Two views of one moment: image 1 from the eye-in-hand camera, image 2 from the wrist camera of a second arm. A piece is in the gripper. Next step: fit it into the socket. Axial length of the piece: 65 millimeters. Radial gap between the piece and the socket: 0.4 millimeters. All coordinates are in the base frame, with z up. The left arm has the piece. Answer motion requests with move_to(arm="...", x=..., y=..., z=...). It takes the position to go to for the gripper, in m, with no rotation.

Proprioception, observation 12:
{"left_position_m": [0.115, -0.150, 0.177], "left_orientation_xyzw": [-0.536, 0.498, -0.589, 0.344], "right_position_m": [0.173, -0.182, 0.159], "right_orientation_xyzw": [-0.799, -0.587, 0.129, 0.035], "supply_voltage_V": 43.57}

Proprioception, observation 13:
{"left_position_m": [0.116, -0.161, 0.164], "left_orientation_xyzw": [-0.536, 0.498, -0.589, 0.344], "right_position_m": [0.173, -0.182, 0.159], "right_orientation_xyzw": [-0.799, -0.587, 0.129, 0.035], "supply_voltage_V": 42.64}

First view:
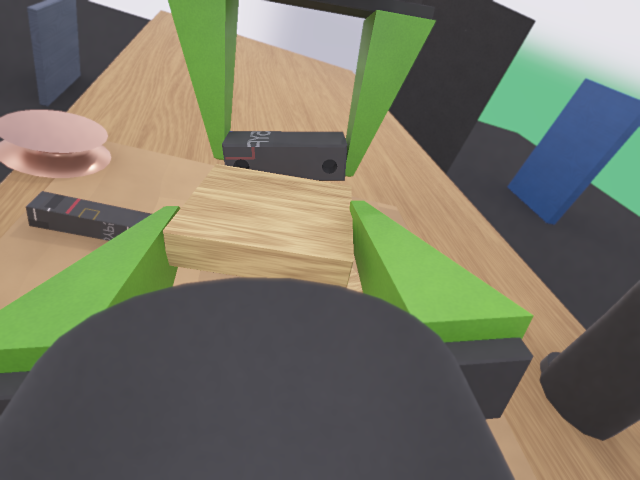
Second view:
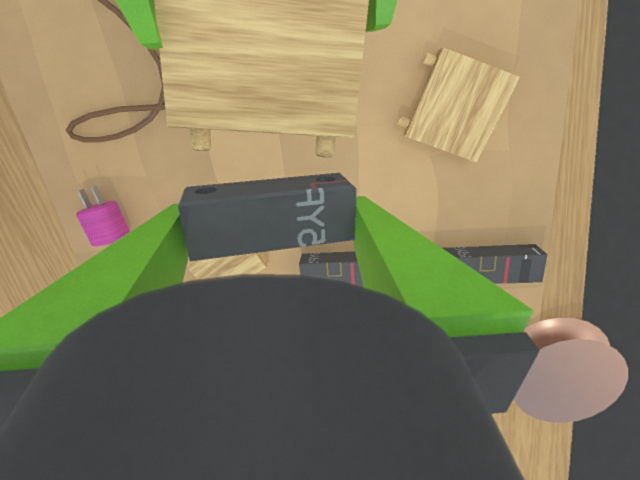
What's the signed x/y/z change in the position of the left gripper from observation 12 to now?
[0.001, -0.011, -0.013]
